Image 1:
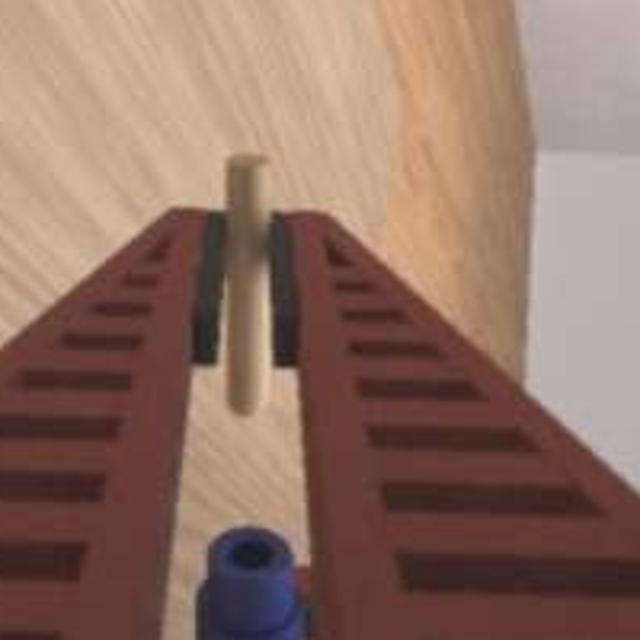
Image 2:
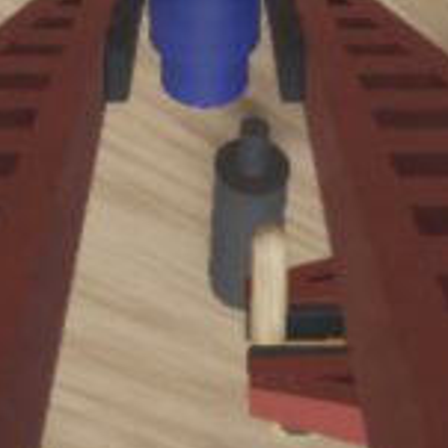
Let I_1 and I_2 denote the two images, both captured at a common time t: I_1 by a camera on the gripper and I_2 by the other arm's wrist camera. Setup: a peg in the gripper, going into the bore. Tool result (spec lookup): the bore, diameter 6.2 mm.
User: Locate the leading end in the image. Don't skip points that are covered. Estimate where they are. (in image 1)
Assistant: (246, 414)

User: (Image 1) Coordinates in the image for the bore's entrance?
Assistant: (250, 552)

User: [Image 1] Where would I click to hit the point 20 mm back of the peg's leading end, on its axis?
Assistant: (247, 262)

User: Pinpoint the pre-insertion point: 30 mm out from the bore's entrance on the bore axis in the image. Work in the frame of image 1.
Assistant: (254, 352)

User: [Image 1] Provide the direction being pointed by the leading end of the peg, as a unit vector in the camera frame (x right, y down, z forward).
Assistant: [0.00, 0.98, 0.20]

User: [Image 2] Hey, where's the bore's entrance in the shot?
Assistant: (204, 81)

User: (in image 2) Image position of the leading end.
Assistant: (270, 230)

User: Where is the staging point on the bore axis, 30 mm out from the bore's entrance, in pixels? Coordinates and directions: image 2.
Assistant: (204, 253)

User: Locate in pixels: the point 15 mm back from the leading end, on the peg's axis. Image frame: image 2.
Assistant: (268, 306)

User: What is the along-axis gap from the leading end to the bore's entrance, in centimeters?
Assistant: 2.66

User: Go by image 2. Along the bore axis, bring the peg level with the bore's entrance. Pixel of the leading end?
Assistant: (275, 77)

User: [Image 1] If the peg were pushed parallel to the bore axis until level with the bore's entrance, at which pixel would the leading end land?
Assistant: (242, 602)

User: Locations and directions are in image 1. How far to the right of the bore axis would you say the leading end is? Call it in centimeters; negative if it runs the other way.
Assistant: -0.09

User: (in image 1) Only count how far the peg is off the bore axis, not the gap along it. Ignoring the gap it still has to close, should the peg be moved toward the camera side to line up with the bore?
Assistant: No

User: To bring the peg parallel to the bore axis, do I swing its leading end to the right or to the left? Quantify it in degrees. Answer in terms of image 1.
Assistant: 1 degree left

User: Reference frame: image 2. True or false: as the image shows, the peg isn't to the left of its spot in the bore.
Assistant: True

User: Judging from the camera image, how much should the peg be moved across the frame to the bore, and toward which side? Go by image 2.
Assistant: 9.6 mm toward the left
